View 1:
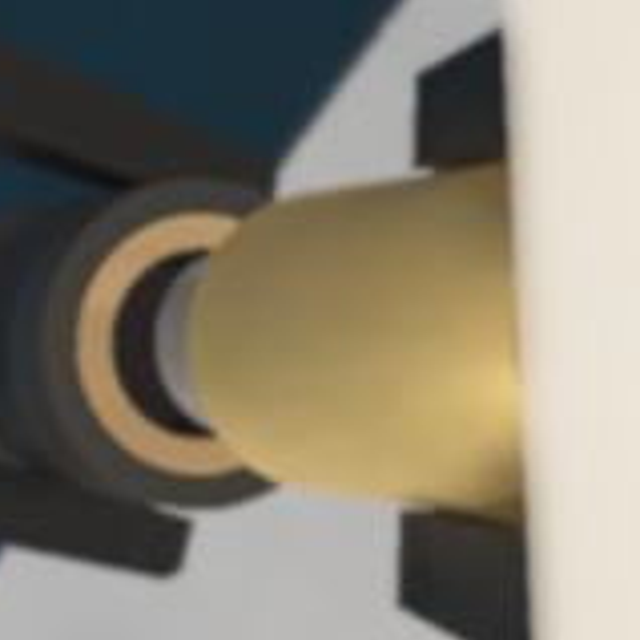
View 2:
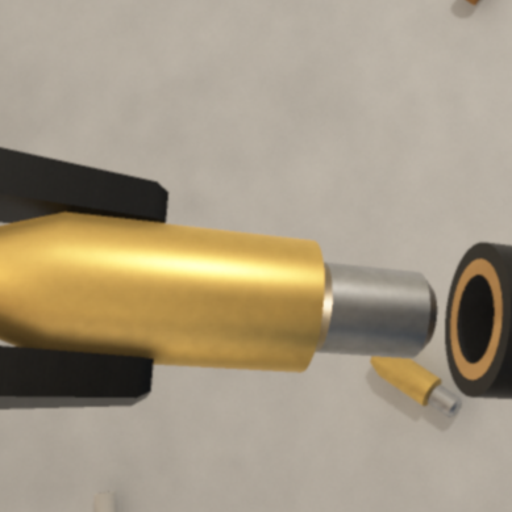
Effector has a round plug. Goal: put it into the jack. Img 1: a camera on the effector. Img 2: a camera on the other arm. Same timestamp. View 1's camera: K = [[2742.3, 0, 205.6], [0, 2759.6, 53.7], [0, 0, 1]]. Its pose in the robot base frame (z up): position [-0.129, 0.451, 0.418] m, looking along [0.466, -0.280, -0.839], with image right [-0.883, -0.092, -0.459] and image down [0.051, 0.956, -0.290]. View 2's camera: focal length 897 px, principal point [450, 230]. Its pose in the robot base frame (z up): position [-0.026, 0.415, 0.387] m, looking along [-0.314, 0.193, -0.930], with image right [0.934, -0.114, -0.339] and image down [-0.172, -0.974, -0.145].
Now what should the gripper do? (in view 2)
It's lined up and straight, so guide it straight in.
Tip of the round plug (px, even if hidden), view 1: [237, 340]
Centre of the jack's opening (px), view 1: [201, 343]
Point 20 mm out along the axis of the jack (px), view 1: [327, 344]
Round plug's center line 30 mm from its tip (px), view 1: [458, 340]
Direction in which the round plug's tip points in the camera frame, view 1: [-0.30, 0.10, 0.95]
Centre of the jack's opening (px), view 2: [475, 318]
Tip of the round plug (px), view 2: [425, 315]
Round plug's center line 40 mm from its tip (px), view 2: [44, 284]
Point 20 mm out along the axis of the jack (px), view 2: [308, 304]
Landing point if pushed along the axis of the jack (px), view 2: [475, 320]
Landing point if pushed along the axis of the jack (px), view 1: [201, 340]

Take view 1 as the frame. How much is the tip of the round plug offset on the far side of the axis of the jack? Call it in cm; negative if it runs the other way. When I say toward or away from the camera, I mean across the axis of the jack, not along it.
0.00
